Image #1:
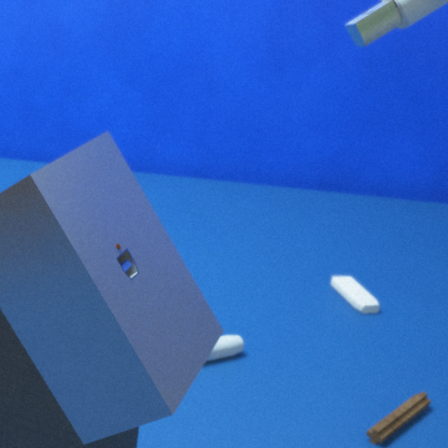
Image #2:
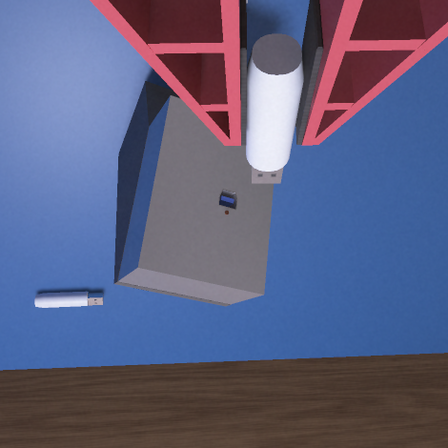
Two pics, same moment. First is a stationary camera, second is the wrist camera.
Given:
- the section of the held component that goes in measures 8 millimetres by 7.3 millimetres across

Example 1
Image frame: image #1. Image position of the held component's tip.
[355, 35]
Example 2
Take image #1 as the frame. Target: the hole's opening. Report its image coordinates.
[128, 264]
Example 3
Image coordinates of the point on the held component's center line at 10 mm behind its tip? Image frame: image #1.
[386, 16]
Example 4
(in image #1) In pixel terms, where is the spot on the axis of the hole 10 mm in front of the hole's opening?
[153, 252]
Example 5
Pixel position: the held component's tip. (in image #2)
[265, 171]
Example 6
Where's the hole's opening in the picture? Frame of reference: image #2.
[228, 199]
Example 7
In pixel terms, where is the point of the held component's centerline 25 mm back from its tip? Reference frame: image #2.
[270, 127]
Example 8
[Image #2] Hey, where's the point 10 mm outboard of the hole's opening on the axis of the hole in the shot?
[237, 192]
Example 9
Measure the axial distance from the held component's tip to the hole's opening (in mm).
86.5
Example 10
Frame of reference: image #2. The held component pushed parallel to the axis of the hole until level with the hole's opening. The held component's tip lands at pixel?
[167, 242]
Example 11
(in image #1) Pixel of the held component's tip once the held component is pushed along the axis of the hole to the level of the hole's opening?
[115, 171]
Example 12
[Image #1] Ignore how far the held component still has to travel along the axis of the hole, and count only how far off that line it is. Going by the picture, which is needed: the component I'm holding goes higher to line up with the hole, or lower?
lower
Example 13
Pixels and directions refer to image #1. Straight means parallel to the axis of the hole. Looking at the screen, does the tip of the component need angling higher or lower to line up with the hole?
Higher
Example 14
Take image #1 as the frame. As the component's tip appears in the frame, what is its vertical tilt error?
Tip tilted down
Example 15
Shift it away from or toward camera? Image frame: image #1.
Toward
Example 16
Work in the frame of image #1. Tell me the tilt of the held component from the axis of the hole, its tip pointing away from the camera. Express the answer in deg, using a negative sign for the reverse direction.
-26
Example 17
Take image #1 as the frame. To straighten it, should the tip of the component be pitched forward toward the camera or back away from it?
The tip should be pitched back away from the camera.
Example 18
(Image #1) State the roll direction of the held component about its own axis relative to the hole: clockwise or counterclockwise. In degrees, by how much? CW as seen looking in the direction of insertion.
6 degrees counterclockwise
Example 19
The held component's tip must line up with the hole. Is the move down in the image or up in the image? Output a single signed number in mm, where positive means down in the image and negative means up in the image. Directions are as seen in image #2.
-23.5
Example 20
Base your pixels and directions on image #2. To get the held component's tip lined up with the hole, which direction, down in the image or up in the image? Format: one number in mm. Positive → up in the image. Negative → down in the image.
23.5
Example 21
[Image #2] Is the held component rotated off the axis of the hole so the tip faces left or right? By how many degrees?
26 degrees right
